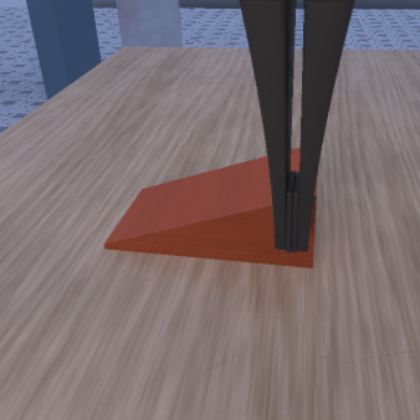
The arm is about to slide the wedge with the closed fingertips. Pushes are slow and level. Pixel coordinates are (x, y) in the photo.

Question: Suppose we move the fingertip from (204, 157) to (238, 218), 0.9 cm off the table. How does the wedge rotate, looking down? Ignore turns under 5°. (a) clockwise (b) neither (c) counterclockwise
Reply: c
